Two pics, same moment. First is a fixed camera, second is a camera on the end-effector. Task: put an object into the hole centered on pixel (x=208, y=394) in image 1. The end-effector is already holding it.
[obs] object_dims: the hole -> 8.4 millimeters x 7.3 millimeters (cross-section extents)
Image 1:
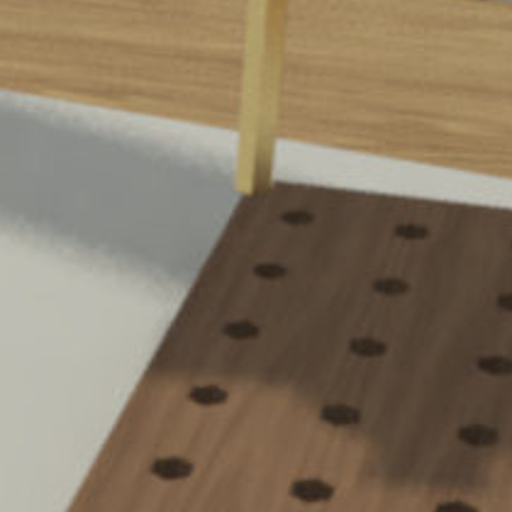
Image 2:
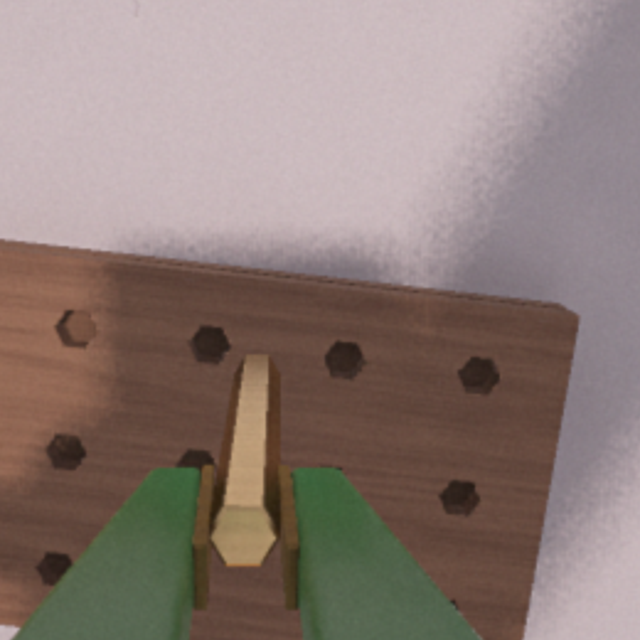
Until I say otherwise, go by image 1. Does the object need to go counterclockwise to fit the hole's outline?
No

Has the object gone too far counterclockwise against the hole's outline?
Yes

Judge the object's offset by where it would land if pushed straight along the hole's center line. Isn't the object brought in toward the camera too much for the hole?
No

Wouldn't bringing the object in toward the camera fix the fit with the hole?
Yes

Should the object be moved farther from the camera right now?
No

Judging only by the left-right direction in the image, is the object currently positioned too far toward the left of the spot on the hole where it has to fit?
No
